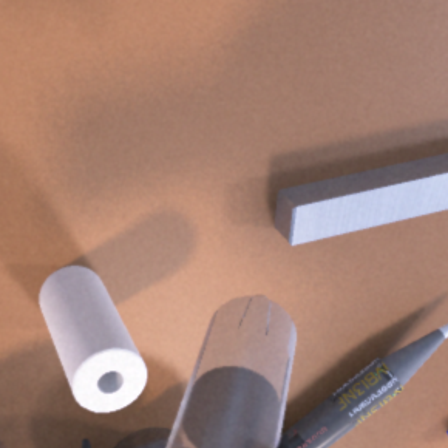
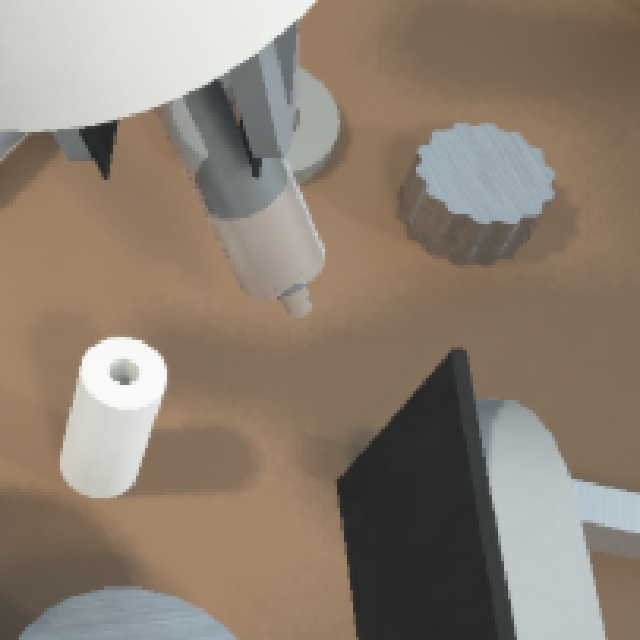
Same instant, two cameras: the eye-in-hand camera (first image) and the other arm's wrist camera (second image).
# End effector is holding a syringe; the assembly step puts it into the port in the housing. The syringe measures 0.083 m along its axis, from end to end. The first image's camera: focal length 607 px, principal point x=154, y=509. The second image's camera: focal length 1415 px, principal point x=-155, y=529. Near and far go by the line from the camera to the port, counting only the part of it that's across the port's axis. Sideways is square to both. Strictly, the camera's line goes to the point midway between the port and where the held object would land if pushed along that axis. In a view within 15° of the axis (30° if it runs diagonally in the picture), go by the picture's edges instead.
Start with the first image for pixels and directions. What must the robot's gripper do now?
Swing the syringe's back end 27.5° right and 18.2° to the far side, pivoting on its tip. Move the syringe 35 mm left and 3 mm to the far side. Then slide it straight in.

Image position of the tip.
x=259, y=304

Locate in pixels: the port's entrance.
x=110, y=382

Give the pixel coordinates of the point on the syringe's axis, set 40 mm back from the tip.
x=225, y=435

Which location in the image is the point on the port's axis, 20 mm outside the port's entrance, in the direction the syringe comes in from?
x=137, y=443

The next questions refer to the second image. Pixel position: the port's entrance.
x=124, y=371

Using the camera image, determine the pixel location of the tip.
x=300, y=310

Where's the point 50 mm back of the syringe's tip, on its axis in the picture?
x=212, y=114

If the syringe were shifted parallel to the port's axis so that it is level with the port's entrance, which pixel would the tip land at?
x=288, y=336

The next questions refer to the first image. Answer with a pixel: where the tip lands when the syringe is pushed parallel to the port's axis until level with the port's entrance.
x=241, y=282

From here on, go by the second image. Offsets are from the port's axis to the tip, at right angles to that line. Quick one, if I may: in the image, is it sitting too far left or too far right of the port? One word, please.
right

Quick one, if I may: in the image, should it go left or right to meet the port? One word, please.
left
